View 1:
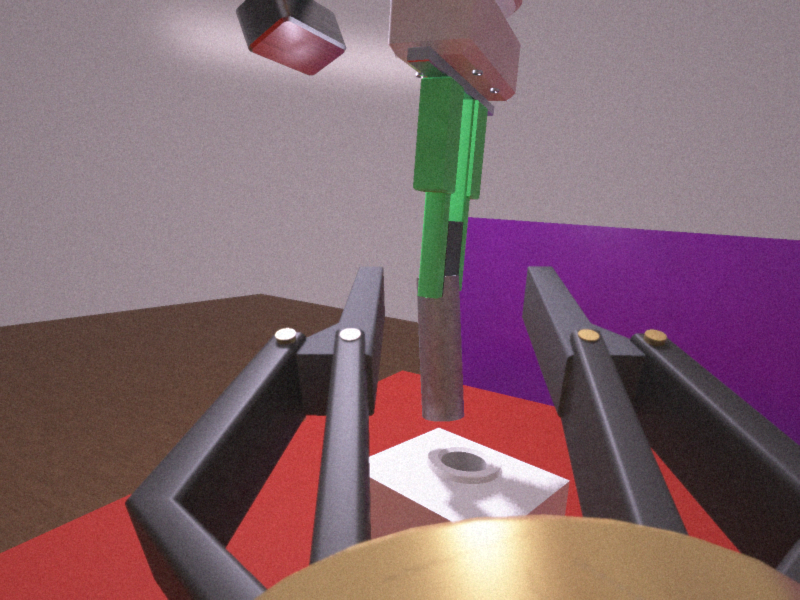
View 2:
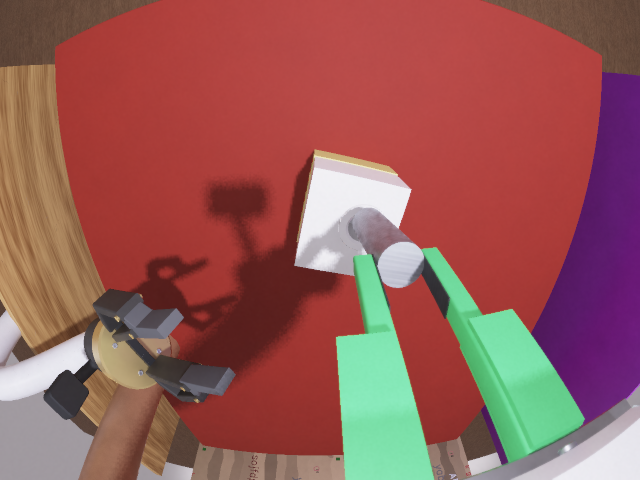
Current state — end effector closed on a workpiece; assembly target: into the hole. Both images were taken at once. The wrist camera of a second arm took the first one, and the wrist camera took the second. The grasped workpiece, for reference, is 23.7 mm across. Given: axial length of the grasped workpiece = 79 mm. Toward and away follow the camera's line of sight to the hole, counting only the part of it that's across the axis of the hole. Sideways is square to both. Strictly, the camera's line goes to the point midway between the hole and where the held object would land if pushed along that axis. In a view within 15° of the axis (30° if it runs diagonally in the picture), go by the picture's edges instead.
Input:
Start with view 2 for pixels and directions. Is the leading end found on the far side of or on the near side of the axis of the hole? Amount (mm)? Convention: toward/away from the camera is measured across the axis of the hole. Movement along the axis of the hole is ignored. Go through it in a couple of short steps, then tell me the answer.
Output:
View 2: leading end at (368, 223), hole at (363, 229)
View 1: leading end at (443, 415), hole at (464, 458)
Let g be the gap along the axis, d the offset away from view 2's camera, and s the offset to the right in view 2
s ≈ 5.1 mm
In view 2 it looks -3.0 mm out along the axis: 0.45 g + 0.9 d - 0.02 s = -3.0
In view 1 it looks 21.4 mm out along the axis: 0.9 g + 0.02 d + 0.43 s = 21.4
Solving: g = 21.7 mm, d = -14.0 mm
Answer: Near side, 14.0 mm

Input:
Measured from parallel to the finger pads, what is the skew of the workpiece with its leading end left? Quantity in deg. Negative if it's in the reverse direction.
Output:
3

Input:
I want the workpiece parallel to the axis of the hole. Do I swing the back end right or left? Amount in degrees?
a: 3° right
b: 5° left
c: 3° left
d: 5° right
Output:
b

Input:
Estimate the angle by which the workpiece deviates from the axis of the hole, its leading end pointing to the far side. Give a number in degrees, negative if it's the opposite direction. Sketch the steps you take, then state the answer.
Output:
If it were straight, the workpiece would be seen about 26° from end-on
It's seen about 19° from end-on
Its back end leans 26 - 19 = 7° to the near side, so its leading end points to the far side
Answer: 7
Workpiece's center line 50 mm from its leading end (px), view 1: (439, 327)
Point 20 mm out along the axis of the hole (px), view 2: (367, 240)
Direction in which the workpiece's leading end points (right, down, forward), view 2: [-0.05, -0.31, 0.95]
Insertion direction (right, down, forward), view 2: [-0.01, -0.45, 0.89]
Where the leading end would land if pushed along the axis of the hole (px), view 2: (364, 212)
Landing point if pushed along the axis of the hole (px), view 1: (439, 451)

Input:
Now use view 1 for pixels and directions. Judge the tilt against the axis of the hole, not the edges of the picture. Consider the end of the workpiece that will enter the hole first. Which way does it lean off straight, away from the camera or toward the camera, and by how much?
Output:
Toward the camera, 5°

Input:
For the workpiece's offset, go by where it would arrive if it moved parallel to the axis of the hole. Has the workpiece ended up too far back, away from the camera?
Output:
Yes

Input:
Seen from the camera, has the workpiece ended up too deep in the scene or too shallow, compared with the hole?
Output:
Too deep
